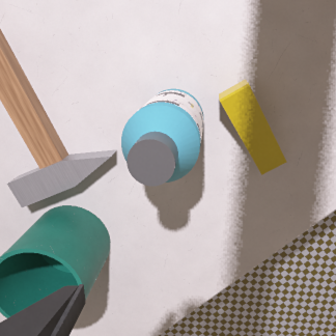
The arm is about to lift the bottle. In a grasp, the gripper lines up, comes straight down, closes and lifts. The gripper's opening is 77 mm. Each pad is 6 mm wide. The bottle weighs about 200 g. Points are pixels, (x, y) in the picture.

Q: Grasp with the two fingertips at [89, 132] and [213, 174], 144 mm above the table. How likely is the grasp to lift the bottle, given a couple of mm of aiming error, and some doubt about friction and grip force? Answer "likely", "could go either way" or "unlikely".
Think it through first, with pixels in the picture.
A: Way in: clear.
The fingers overlap it by 10 mm from their tips.
Width at the pads: 27 mm
Once gripped, the pads press on it about 5° from head-on.
Weight: about 200 g
Center of mass: [167, 132], 3 mm horizontally from the middle of where it's gripped
The pads can hold that.
Answer: likely
